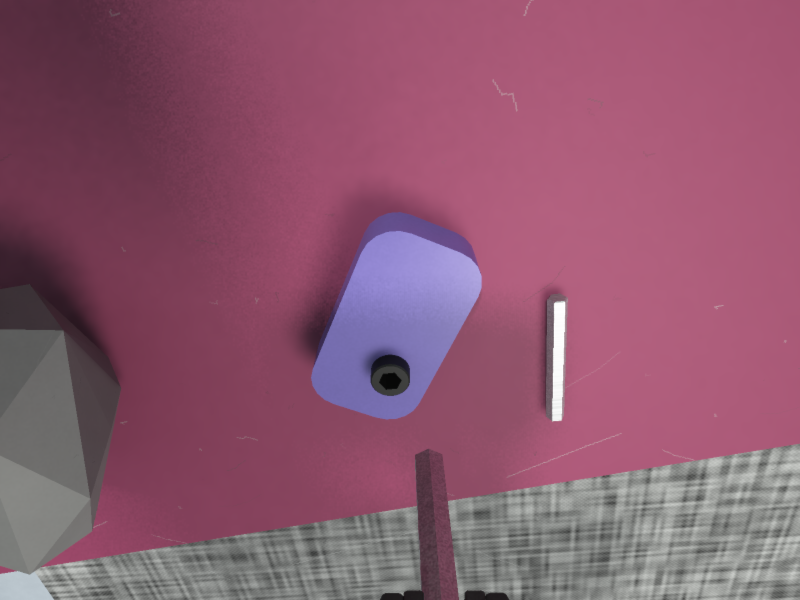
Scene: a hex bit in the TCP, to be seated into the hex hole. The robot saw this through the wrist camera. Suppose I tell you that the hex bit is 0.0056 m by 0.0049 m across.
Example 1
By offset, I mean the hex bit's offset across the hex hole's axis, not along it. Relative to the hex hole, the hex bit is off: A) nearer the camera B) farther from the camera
A
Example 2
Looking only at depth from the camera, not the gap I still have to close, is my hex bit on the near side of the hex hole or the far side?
It's on the near side.
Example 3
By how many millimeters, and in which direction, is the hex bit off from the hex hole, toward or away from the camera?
15.5 mm toward the camera
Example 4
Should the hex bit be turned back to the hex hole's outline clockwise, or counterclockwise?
clockwise
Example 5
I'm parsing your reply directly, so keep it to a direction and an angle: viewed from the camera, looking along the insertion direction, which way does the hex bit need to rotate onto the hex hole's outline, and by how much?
clockwise 23.3°
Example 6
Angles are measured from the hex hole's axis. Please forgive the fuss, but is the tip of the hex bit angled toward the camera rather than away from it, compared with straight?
No
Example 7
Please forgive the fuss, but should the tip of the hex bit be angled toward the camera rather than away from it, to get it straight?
Yes
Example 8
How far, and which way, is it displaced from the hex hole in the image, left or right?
8.0 mm right
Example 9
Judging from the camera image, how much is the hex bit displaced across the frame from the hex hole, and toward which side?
8.0 mm toward the right
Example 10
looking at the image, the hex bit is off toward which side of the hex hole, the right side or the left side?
the right side
